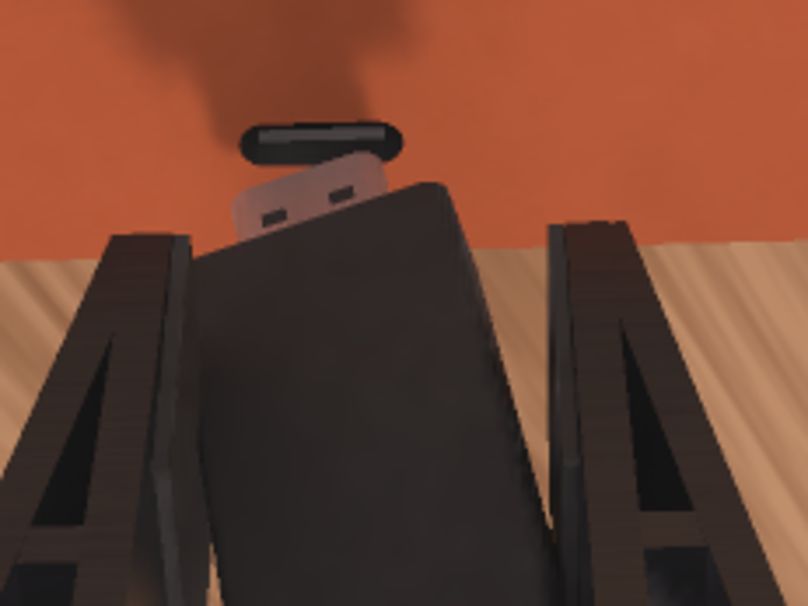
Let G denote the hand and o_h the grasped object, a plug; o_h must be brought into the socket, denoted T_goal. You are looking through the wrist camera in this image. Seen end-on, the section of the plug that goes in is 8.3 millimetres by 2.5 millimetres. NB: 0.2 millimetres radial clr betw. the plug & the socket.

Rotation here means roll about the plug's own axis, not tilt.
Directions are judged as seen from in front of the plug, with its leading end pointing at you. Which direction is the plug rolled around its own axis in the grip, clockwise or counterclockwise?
clockwise

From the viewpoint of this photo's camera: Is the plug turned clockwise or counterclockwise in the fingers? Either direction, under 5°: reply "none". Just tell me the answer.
counterclockwise

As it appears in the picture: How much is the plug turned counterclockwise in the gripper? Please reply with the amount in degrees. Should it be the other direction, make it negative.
+15

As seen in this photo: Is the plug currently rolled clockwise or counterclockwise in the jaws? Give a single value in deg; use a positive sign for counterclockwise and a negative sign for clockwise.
+15
